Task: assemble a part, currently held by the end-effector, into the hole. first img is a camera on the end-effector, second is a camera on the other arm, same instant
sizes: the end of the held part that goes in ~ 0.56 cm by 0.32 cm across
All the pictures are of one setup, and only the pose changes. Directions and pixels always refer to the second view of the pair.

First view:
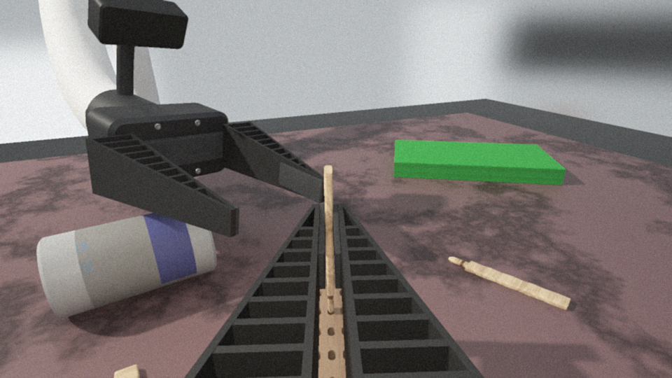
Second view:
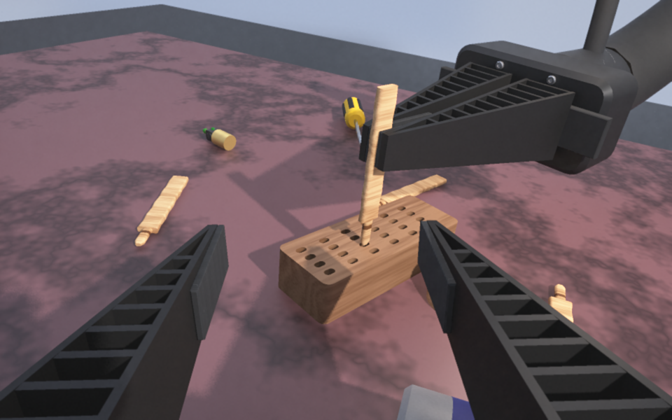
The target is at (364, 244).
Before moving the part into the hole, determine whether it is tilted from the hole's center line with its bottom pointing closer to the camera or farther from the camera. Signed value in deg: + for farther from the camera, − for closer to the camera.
0

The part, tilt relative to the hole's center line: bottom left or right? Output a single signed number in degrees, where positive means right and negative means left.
0

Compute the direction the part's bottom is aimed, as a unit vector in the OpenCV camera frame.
[-0.09, 0.86, 0.50]

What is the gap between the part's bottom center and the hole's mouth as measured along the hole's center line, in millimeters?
0

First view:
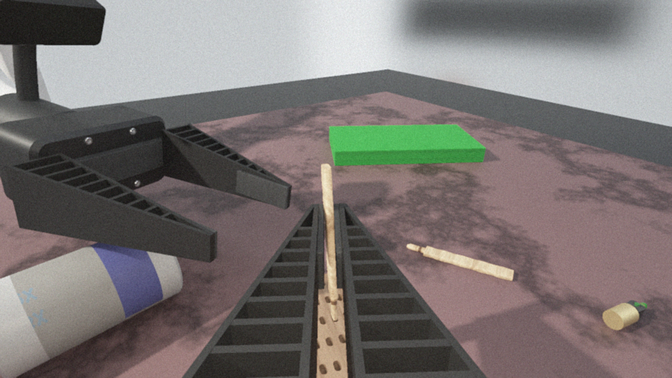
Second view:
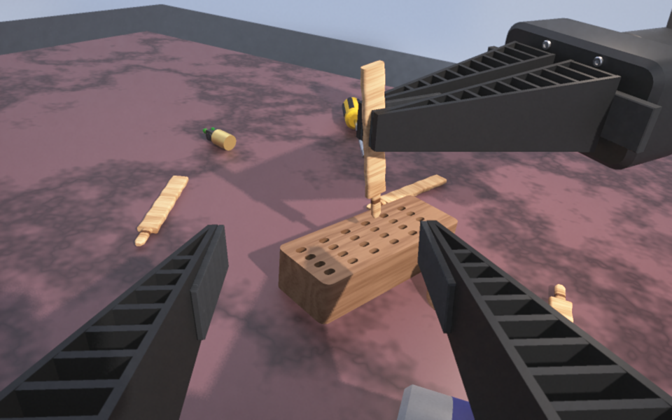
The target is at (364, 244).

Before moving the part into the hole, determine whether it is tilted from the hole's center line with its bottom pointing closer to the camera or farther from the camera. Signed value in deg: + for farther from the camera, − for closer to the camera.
10

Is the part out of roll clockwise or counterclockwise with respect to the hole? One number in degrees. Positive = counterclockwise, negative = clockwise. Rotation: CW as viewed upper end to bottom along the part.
-6

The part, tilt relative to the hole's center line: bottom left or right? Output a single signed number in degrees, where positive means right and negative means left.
8

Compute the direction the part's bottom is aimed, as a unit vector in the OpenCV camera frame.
[0.07, 0.78, 0.62]

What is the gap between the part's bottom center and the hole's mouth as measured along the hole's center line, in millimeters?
11
